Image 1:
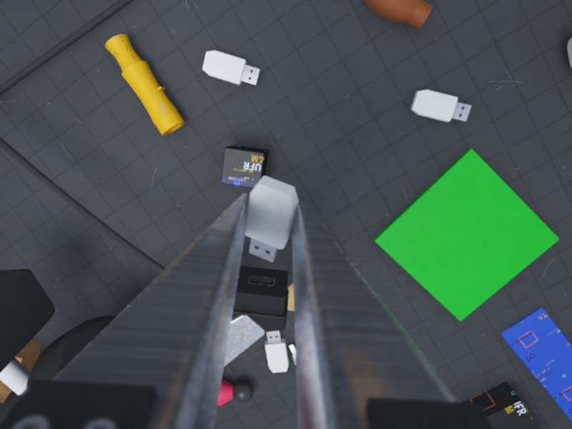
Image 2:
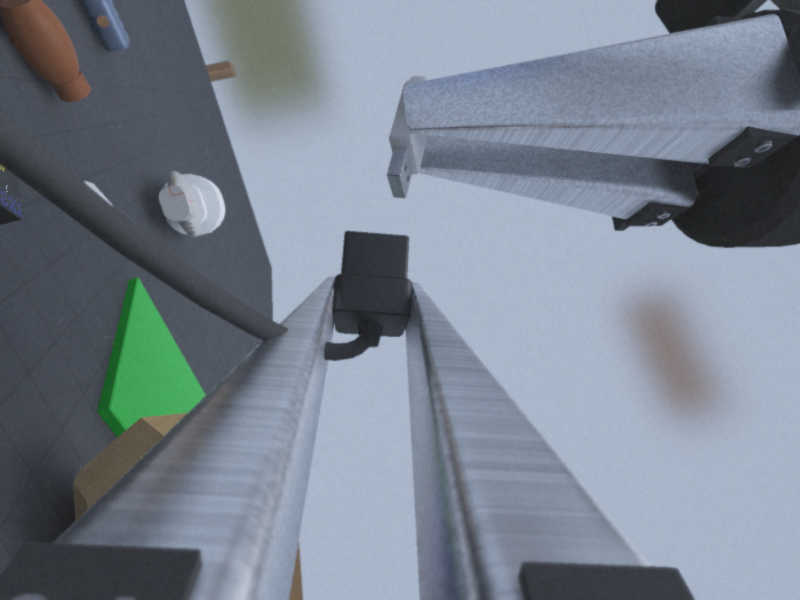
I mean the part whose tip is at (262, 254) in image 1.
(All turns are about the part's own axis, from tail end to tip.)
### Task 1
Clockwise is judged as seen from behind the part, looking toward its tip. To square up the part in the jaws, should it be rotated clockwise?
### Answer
No
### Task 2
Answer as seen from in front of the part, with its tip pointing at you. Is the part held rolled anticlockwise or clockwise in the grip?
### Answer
Anticlockwise
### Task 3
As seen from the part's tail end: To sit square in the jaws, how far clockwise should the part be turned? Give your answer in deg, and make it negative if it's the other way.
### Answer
-19
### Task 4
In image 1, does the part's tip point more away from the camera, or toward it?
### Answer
Away
